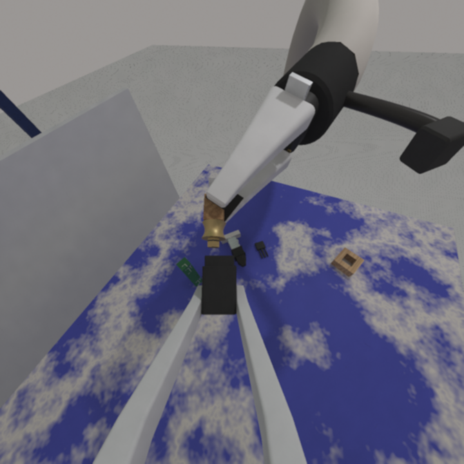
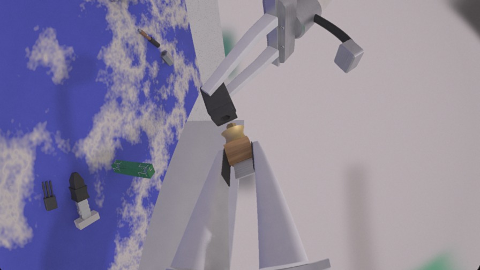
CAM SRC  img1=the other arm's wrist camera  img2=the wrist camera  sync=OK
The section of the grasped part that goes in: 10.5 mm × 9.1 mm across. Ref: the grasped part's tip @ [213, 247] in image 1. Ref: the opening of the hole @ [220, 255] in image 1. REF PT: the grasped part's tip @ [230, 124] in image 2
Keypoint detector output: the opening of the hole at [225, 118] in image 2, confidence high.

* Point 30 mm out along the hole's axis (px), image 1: [220, 219]
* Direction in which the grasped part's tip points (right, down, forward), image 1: [-0.01, 0.98, -0.21]
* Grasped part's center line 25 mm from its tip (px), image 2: [238, 146]
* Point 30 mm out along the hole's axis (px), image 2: [235, 144]
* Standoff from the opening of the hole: 6.8 mm
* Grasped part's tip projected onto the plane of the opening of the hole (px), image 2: [228, 119]
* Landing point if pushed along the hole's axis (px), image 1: [213, 255]
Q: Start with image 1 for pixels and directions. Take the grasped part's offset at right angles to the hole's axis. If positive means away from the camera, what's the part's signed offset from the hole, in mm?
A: -1.8 mm
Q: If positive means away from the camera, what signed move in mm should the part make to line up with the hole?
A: +1.8 mm
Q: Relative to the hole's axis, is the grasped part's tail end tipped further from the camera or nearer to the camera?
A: Further
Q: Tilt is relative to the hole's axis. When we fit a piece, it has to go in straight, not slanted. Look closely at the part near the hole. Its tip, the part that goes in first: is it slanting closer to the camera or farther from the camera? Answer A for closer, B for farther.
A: A
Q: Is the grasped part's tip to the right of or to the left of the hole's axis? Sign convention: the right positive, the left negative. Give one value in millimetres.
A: -5.8
